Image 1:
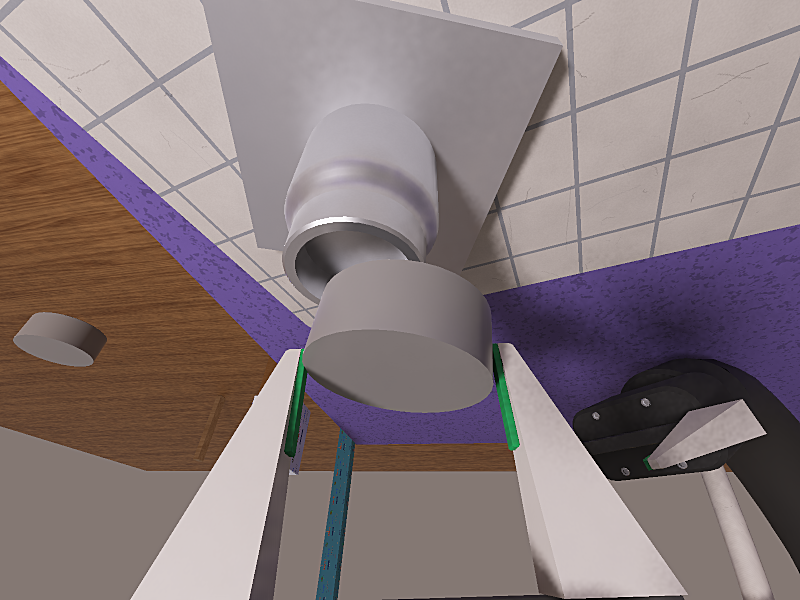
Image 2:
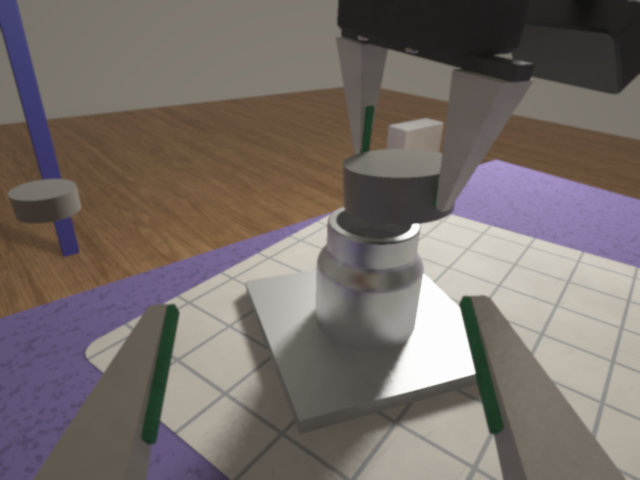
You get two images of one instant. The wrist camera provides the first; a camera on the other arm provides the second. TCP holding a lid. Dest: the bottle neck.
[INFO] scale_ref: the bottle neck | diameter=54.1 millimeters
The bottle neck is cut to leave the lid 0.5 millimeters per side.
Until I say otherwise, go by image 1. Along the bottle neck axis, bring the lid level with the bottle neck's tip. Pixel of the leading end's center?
[406, 277]

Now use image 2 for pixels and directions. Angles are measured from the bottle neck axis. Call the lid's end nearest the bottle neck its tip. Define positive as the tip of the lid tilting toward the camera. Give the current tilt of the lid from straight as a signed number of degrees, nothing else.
3

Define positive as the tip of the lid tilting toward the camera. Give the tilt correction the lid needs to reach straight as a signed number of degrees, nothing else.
-3

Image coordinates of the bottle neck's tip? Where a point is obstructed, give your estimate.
[373, 221]

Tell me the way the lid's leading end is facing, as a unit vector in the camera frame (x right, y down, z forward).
[0.04, 0.91, 0.40]

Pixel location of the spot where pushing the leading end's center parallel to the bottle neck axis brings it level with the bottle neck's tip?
[394, 235]

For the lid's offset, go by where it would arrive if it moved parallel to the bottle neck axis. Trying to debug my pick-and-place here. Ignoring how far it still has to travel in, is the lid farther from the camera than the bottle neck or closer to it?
Closer

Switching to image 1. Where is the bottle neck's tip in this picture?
[354, 275]

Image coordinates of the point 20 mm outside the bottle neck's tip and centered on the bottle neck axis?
[347, 319]

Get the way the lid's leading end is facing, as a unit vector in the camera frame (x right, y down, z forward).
[0.13, -0.80, 0.58]

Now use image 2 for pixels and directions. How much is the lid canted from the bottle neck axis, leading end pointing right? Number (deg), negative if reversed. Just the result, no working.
5

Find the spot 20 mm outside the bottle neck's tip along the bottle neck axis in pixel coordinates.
[376, 189]

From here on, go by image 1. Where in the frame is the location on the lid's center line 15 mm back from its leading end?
[399, 355]

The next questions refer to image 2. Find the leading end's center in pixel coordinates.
[398, 205]

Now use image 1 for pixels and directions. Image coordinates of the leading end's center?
[405, 316]

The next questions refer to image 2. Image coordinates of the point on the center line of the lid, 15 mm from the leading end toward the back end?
[398, 177]
